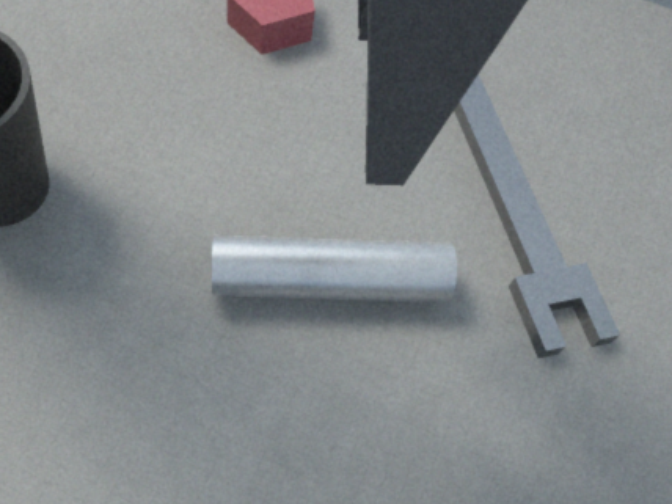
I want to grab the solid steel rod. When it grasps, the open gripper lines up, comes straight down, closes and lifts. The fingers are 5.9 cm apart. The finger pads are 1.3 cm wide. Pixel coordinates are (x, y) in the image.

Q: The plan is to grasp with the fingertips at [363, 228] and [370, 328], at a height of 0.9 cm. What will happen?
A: It's held firmly, and lifts cleanly.
